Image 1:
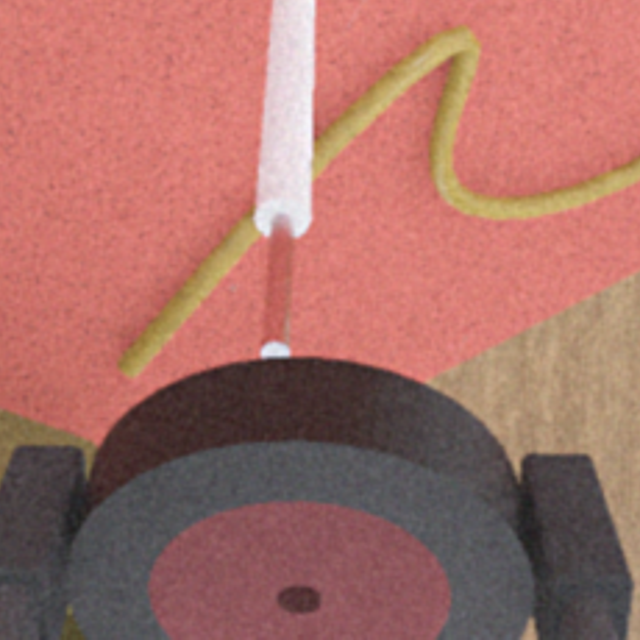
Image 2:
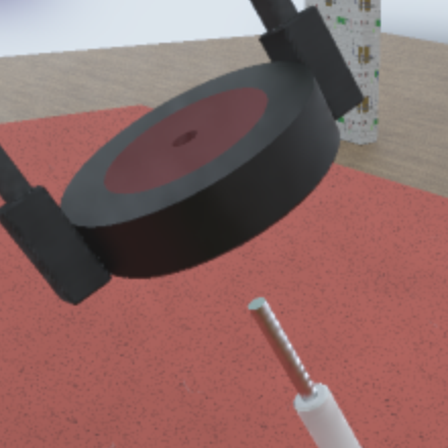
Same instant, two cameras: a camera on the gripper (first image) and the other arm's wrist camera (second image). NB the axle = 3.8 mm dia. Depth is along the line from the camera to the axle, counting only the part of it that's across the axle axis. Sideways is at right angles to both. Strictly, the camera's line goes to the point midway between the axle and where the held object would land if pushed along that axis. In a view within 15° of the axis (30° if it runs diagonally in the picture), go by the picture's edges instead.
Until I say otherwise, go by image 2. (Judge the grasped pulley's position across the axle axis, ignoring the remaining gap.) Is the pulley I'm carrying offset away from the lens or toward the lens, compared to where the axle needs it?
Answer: It's offset away from the lens.

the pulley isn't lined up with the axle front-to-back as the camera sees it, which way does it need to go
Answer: forward, toward the camera

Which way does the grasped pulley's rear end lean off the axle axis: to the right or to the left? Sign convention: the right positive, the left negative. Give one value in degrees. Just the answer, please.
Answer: -2
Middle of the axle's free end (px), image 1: (275, 352)
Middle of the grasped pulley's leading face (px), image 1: (303, 504)
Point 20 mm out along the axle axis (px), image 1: (268, 488)
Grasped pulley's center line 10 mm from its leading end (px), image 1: (299, 588)
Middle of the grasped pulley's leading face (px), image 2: (217, 193)
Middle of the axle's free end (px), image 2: (256, 303)
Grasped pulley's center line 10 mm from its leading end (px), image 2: (188, 144)
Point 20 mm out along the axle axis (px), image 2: (206, 217)
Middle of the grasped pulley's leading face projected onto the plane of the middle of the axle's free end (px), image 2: (272, 290)
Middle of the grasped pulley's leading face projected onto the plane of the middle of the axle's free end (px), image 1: (306, 351)
